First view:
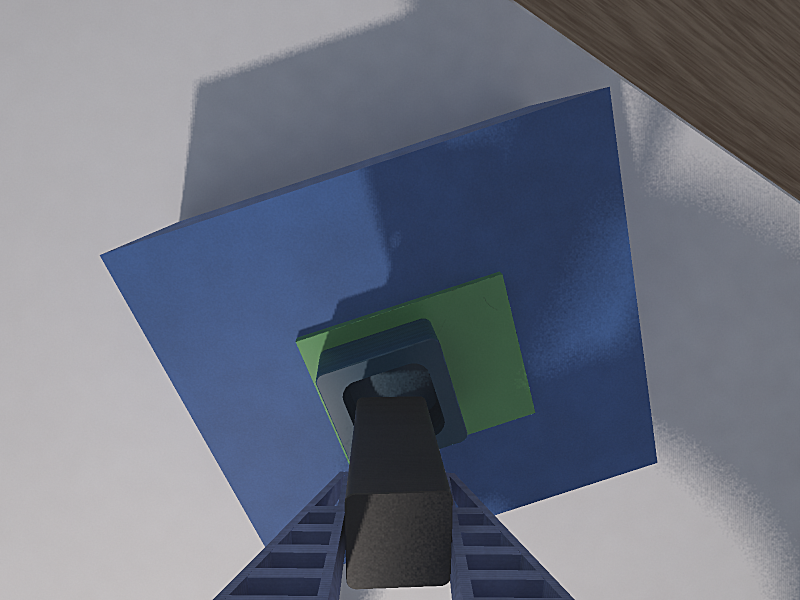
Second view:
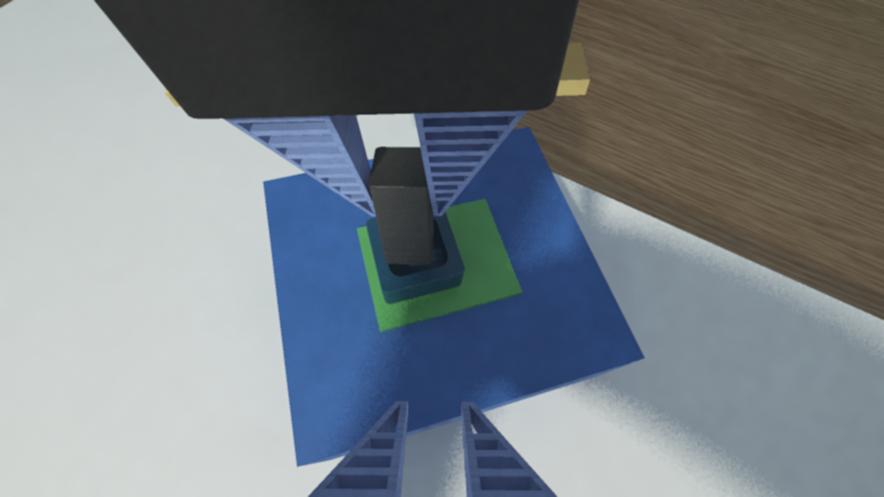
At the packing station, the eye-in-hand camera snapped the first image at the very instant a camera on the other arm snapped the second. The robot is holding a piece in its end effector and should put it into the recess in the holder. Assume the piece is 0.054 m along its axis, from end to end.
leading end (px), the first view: (391, 429)
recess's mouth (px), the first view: (394, 410)
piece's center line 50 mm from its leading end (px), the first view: (398, 530)
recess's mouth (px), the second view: (414, 245)
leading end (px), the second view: (410, 245)
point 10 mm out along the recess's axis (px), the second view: (413, 236)
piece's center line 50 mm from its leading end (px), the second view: (401, 172)
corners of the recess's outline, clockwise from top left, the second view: (378, 226), (434, 214), (450, 264), (392, 279)
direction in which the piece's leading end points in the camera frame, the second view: [0.01, 0.59, 0.81]
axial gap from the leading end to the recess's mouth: 6.4 mm
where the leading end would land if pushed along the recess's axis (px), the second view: (410, 250)
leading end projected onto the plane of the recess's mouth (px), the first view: (390, 418)
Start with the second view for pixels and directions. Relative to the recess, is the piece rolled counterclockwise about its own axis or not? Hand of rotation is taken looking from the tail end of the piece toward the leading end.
no
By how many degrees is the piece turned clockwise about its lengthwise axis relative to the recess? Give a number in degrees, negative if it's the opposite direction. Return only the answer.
18.0
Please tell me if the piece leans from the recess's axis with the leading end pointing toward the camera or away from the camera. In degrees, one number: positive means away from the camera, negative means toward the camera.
-9.9
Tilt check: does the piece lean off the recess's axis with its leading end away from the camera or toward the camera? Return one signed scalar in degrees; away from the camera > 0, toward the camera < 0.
-9.9
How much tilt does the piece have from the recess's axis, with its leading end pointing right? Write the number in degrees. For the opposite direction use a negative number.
1.7
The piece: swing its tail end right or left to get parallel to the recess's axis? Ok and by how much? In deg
right, 1.7°
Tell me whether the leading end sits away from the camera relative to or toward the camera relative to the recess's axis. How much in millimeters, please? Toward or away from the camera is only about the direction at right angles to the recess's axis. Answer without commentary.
toward, 3.0 mm
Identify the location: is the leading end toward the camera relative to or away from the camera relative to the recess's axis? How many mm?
toward, 3.0 mm
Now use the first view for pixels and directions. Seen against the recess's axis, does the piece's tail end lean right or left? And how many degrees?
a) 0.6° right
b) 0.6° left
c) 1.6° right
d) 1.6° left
d
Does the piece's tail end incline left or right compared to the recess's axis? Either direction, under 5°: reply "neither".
neither
